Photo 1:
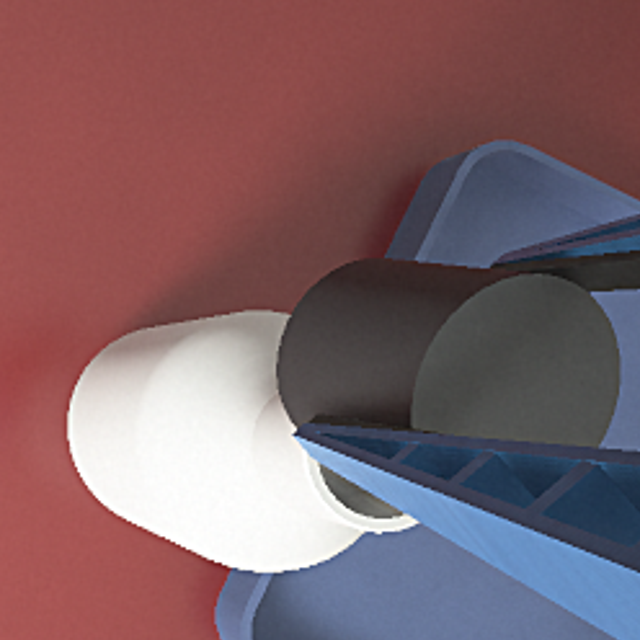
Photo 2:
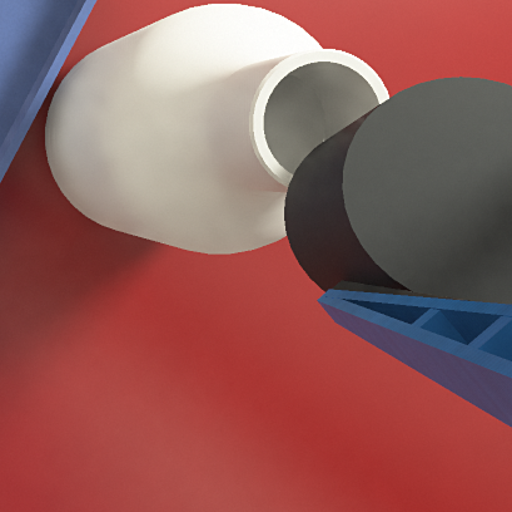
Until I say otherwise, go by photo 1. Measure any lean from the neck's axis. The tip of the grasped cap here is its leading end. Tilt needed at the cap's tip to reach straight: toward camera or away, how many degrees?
Away, 11°
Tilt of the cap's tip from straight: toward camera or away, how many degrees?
Toward, 11°
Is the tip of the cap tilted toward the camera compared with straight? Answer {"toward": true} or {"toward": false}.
{"toward": true}
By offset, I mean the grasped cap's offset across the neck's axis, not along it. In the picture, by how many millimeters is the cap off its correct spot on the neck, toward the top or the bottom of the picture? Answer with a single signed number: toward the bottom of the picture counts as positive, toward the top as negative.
-16 mm
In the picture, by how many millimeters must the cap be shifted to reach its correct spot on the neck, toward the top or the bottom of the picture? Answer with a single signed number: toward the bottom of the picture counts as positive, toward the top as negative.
+16 mm
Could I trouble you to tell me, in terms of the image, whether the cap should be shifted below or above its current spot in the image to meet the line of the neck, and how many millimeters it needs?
Below, 16 mm
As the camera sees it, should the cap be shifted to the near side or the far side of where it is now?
the far side
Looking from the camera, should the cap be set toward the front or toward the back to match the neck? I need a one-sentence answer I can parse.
It should be set toward the back.
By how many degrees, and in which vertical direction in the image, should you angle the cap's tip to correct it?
12° down
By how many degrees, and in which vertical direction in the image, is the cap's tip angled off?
12° up
